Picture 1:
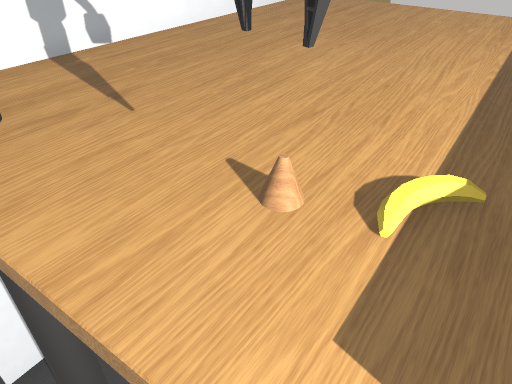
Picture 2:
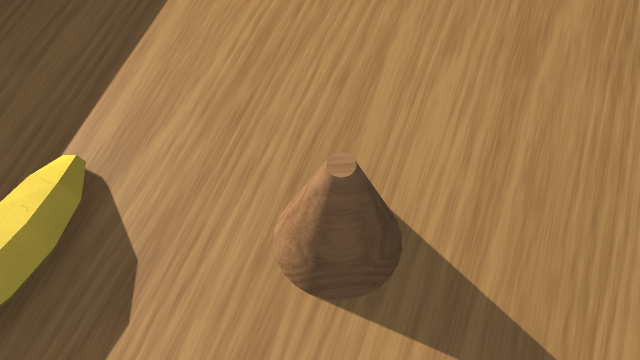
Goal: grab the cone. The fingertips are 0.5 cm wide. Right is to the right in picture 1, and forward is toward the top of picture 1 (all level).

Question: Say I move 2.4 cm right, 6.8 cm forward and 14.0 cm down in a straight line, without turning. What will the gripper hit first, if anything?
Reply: Nothing
